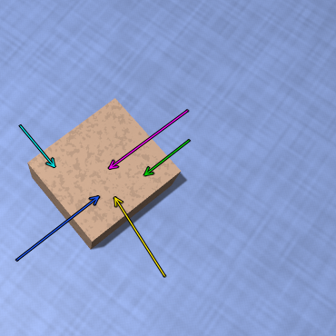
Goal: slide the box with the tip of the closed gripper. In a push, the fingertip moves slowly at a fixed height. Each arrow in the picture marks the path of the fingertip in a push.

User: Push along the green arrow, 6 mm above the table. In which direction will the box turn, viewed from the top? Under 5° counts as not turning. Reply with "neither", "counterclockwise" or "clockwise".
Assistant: clockwise
